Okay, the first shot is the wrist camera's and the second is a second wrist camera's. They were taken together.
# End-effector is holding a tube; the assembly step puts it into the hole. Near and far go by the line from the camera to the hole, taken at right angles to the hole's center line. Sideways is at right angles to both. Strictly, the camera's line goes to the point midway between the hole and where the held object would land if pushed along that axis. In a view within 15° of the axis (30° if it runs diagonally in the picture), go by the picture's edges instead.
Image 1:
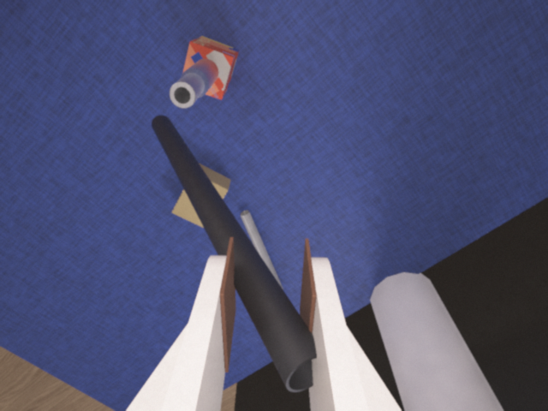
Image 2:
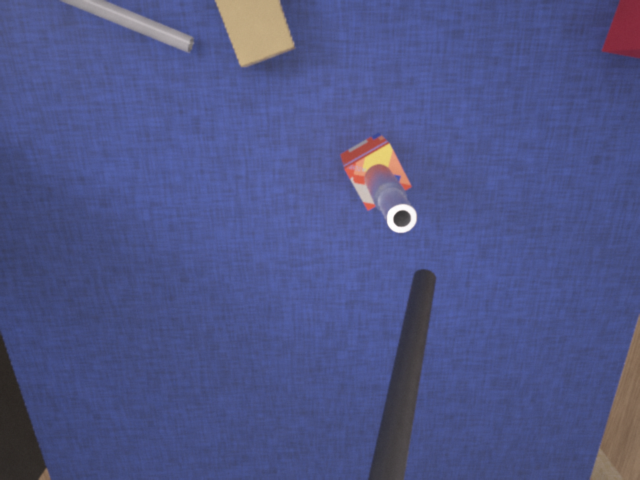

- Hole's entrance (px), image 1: [182, 95]
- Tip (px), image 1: [161, 124]
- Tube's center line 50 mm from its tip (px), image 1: [190, 173]
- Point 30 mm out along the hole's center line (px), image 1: [169, 108]
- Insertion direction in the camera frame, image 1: [0.00, -0.48, 0.88]
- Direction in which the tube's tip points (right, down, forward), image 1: [-0.42, -0.48, 0.77]
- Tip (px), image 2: [424, 277]
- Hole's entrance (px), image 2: [401, 218]
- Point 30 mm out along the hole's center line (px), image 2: [415, 241]
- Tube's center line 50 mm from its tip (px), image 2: [402, 396]
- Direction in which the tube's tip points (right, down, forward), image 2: [0.31, -0.60, 0.74]
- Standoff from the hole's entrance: 57.7 mm
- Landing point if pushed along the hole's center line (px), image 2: [396, 224]
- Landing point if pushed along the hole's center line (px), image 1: [188, 95]
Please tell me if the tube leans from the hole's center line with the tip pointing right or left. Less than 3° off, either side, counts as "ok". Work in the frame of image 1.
Left
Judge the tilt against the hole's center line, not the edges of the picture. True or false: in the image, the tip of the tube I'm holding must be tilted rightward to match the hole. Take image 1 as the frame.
True
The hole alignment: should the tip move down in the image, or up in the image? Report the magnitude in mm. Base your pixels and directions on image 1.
Down, 0.1 mm
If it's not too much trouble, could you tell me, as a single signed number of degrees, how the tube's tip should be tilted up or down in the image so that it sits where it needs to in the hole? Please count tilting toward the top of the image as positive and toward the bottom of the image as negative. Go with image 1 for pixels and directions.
-3.4°
